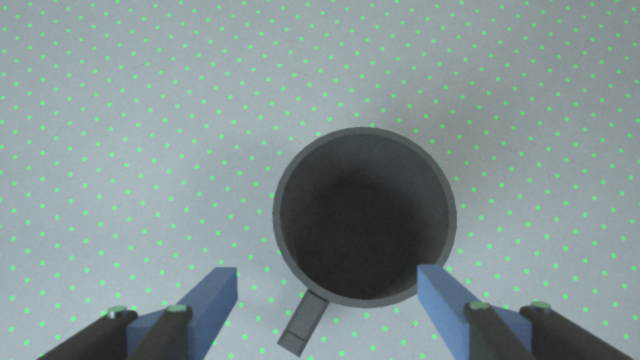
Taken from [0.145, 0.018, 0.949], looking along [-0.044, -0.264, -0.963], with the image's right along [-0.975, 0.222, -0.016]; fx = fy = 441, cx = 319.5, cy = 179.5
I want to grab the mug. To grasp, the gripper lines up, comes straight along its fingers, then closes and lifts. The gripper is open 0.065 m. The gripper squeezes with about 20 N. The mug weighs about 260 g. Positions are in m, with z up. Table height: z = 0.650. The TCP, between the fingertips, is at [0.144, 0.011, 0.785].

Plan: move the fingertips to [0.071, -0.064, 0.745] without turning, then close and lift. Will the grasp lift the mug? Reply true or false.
false

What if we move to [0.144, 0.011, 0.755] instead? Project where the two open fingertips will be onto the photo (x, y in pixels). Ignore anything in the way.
[251, 286] and [403, 285]

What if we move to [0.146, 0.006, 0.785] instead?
[229, 271] and [407, 269]

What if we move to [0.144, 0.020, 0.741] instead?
[258, 306] and [402, 305]

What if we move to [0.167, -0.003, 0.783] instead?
[171, 260] and [345, 258]
